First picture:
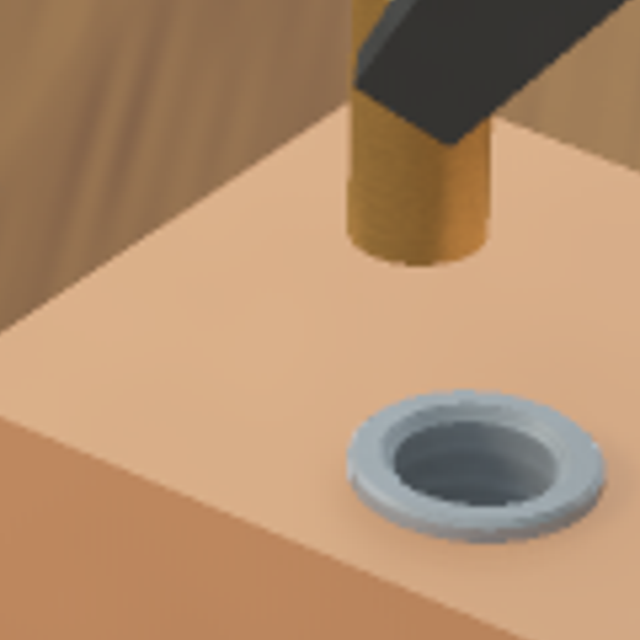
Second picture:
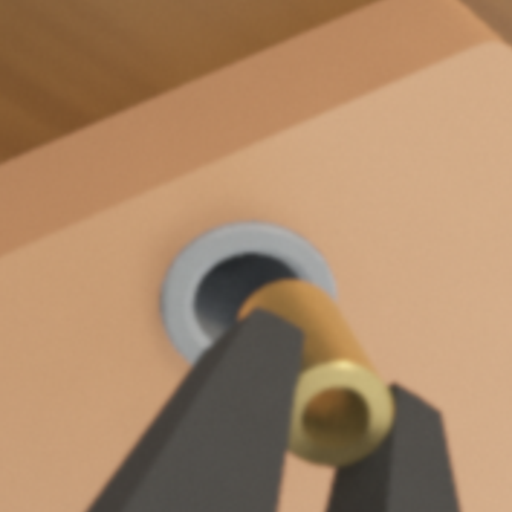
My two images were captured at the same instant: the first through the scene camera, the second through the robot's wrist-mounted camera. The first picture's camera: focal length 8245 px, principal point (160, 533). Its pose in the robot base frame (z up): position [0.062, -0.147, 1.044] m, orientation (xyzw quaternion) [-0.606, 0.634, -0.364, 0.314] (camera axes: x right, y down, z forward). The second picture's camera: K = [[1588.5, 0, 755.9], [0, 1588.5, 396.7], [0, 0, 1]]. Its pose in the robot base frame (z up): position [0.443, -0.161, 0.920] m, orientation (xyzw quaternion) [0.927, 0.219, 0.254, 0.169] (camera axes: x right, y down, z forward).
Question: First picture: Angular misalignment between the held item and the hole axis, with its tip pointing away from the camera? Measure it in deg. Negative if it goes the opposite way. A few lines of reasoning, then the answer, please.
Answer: If it were straight, the held item would be seen about 60° from end-on
It's seen about 60° from end-on
Its tail end leans 60 - 60 = 0°
Answer: 0
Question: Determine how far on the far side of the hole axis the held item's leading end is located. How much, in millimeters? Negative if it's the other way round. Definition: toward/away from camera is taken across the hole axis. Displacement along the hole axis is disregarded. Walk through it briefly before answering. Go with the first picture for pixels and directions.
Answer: The first picture: tip at (417, 230), hole at (476, 454)
The second picture: tip at (290, 328), hole at (251, 306)
Let g be the gap along the axis, d the offset away from the first picture's camera, and s the offset to the right in the first picture
s ≈ -4.5 mm
In the first picture it looks 13.0 mm out along the axis: 0.85 g + 0.53 d = 13.0
In the second picture it looks 2.3 mm across the axis (right is positive): 0.65 d - 0.76 s = 2.3
Solving: g = 16.4 mm, d = -1.7 mm
Answer: -1.7
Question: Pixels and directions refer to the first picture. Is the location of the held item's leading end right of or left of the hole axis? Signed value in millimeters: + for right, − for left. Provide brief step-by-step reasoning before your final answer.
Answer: Tip at (417, 230), hole at (476, 454)
Gap along the axis ≈ 16.4 mm
Pushed straight in, it lands at (401, 464)
Its miss has a component of 74.0 px left
Scale that way ≈ 16.48 px/mm
Offset = 74.0 / 16.48 = 4.5 mm
Answer: -4.5
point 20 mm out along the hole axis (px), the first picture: (497, 169)
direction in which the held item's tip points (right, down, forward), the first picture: [-0.01, 0.85, 0.53]
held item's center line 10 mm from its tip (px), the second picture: (314, 375)
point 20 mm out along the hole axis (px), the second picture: (285, 399)
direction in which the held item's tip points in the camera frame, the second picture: [-0.43, -0.40, 0.81]
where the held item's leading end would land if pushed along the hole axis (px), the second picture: (262, 258)
